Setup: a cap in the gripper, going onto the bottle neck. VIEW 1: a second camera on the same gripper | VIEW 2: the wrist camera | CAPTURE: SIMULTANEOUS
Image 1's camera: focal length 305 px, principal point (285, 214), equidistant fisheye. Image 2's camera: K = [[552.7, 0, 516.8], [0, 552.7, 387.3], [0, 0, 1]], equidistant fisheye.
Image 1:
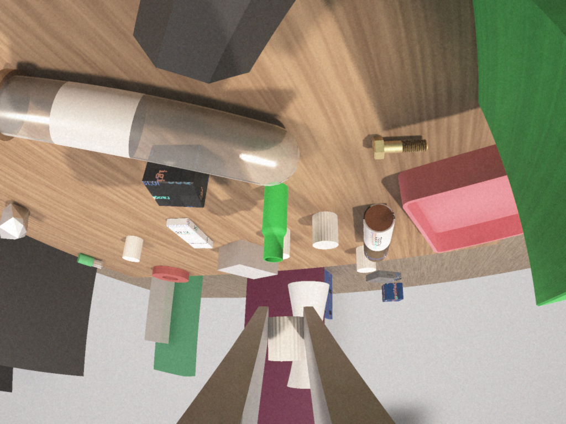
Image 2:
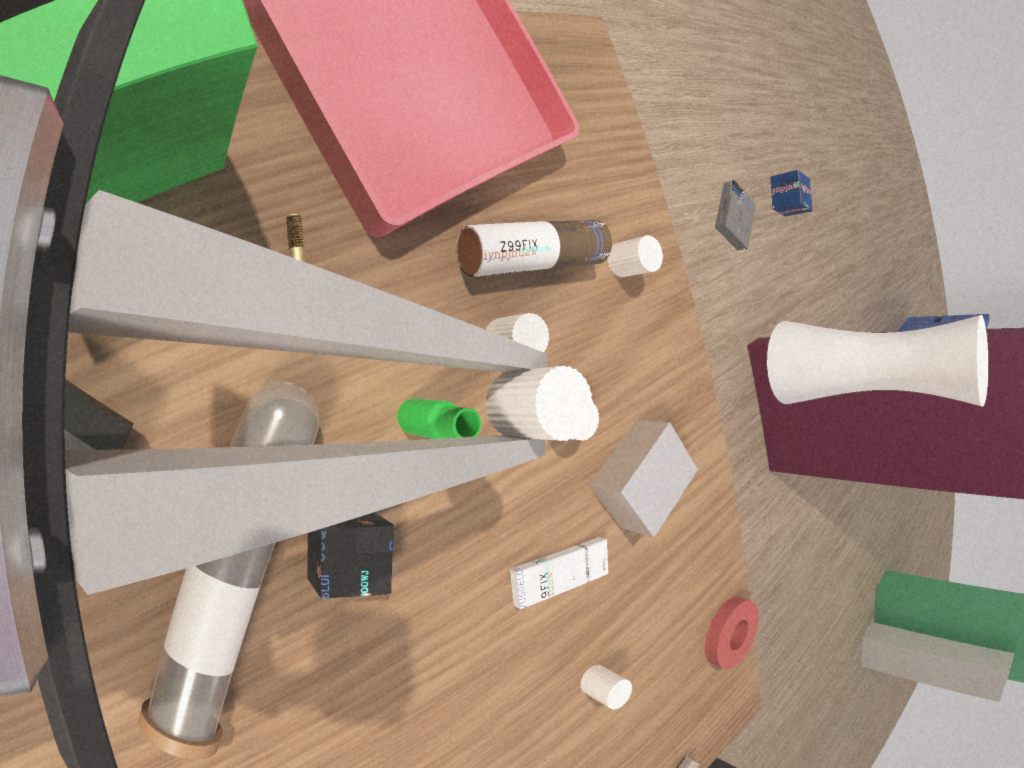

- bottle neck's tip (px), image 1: (273, 259)
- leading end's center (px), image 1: (285, 317)
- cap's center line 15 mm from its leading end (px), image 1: (286, 347)
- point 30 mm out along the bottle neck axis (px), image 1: (270, 315)
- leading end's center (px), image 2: (513, 404)
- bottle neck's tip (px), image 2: (467, 424)
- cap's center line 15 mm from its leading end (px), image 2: (548, 403)
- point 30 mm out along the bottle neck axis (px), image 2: (519, 432)
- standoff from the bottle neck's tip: 31 mm
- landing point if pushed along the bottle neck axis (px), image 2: (459, 400)
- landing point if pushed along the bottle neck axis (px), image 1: (287, 258)
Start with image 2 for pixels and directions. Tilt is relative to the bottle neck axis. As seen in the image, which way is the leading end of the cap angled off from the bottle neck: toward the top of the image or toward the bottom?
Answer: bottom
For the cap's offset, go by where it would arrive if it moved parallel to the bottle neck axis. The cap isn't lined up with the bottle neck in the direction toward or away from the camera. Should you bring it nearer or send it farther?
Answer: Farther
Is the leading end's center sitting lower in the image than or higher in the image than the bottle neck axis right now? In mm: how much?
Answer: higher, 7 mm
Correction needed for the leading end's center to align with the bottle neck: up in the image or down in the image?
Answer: down
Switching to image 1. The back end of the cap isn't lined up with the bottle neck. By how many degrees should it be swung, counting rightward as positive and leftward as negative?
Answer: -3°
